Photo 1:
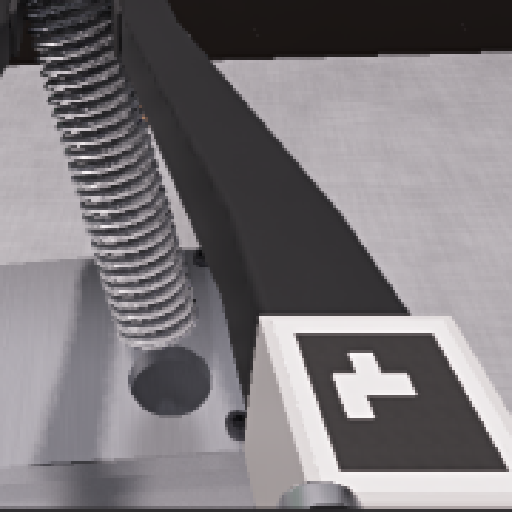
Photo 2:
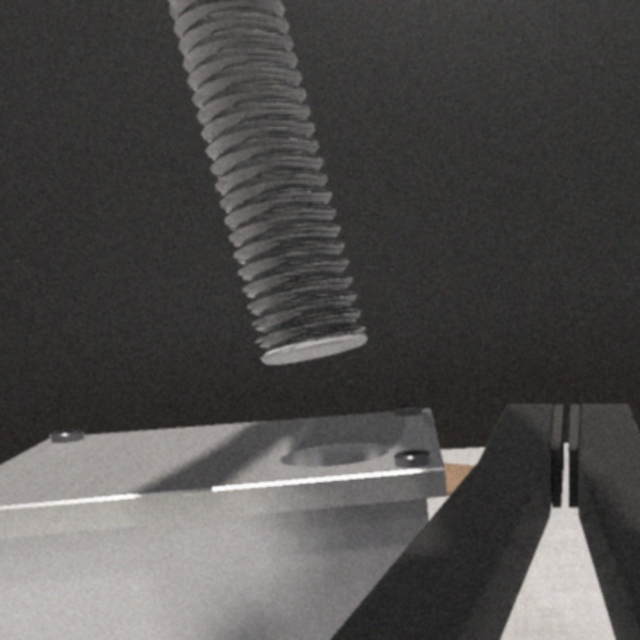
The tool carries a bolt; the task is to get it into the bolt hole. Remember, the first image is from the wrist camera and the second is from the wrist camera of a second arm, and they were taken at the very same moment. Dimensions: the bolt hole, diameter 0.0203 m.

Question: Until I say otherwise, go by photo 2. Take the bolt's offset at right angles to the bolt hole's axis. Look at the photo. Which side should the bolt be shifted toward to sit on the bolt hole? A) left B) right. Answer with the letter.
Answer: B
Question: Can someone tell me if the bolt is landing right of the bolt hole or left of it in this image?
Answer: It's landing left of it.
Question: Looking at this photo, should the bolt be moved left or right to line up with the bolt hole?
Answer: It should be moved right.
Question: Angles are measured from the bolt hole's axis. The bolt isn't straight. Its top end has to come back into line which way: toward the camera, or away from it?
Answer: toward
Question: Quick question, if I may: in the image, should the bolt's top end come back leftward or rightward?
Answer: It should come back 8° rightward.
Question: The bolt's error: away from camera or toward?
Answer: Toward the camera.
